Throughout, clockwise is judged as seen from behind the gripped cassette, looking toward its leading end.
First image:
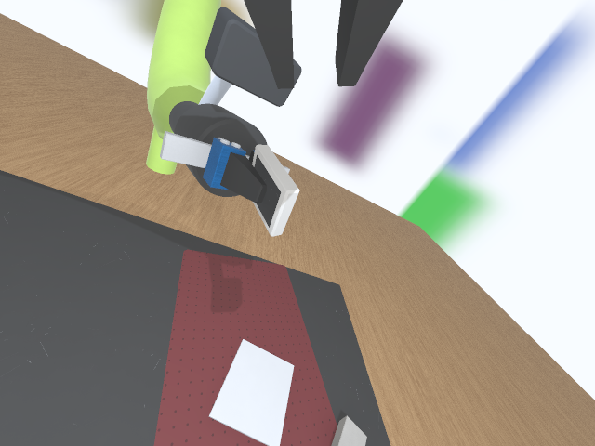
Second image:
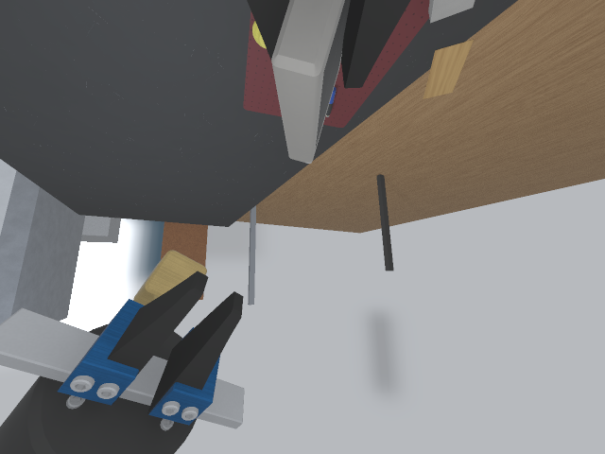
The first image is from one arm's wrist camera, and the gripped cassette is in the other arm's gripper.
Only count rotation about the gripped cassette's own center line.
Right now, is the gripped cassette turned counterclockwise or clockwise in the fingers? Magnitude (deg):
Clockwise, 18 deg
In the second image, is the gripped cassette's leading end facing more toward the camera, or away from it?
Away
